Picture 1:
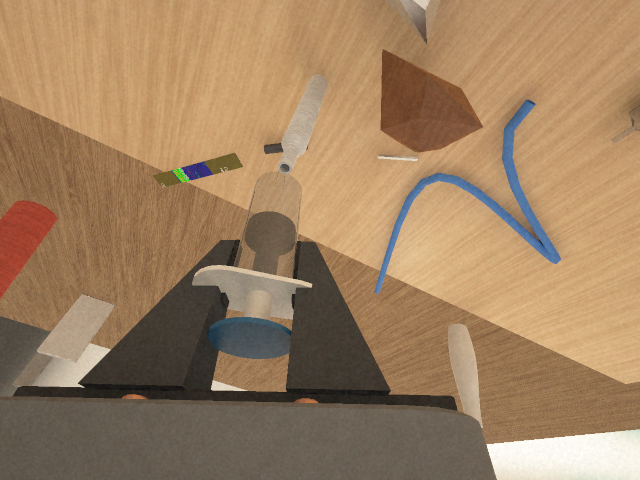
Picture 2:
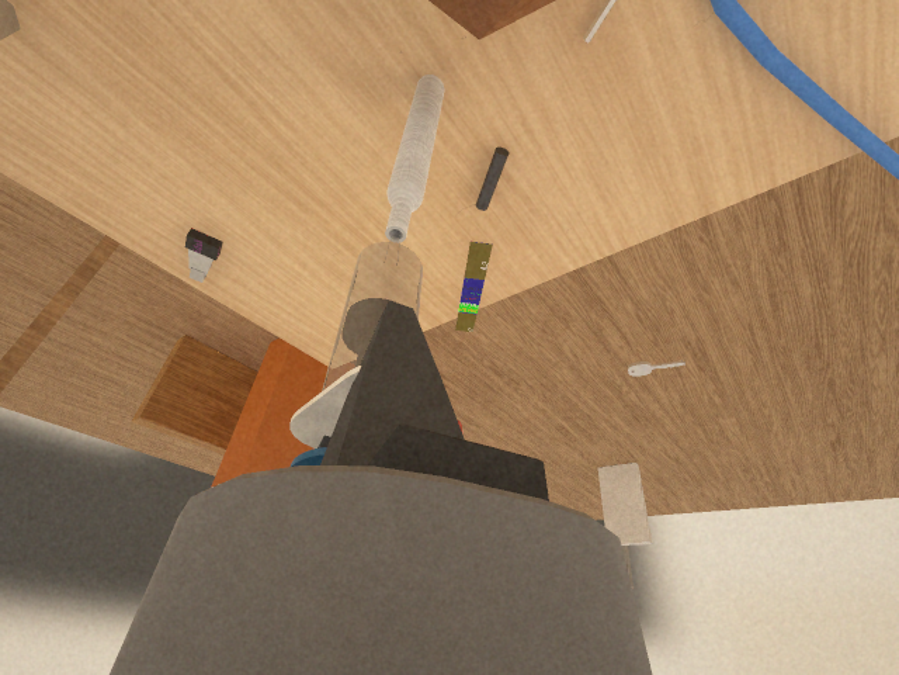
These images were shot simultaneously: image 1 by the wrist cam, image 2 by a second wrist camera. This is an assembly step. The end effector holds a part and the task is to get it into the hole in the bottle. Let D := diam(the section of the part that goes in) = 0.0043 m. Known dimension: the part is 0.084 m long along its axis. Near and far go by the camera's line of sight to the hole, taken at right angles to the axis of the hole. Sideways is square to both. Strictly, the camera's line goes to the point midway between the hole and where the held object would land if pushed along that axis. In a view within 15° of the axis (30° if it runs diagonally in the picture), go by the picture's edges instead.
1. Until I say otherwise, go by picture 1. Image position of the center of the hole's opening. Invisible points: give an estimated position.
x=284, y=168

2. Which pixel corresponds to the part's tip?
x=282, y=170

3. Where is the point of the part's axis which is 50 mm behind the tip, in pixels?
x=267, y=251

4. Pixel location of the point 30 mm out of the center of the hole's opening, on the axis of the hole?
x=268, y=209

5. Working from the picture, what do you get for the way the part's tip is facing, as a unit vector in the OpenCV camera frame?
[0.02, -0.74, 0.67]

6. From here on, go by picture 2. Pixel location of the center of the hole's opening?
x=395, y=234

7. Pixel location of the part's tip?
x=394, y=241

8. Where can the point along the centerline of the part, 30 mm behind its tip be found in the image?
x=384, y=301

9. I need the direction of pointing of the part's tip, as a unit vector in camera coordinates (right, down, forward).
[0.02, -0.74, 0.67]

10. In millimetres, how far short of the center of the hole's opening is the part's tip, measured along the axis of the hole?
2.0 mm

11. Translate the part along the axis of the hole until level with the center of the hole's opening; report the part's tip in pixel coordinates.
x=395, y=237

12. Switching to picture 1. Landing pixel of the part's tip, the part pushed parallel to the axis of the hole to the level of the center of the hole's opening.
x=282, y=168

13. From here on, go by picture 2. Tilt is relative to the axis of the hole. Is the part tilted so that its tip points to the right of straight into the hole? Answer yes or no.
no

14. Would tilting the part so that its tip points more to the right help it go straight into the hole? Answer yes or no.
yes

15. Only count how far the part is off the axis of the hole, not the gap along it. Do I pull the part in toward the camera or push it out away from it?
Pull it in toward the camera, 1.0 mm.

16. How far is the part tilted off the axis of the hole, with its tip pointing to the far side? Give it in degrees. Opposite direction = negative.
7

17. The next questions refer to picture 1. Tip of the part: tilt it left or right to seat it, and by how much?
Right by 7°

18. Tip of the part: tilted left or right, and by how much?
Left by 7°
